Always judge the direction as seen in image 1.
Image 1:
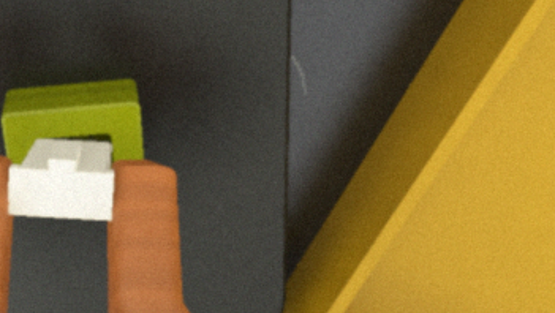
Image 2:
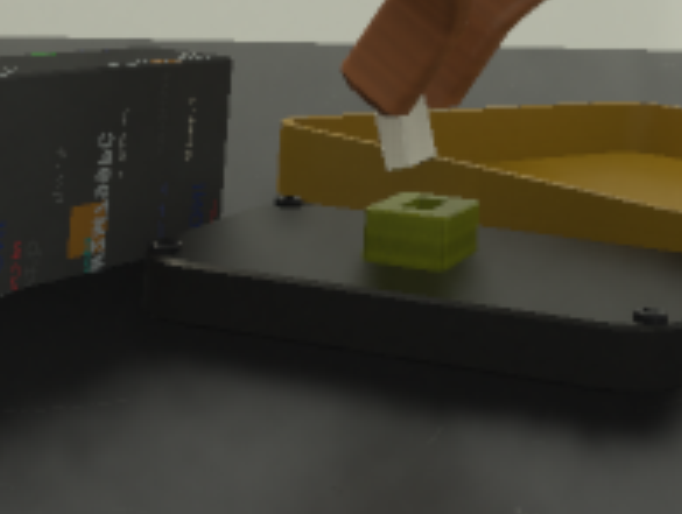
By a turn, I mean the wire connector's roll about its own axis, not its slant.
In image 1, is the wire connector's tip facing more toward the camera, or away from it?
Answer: away
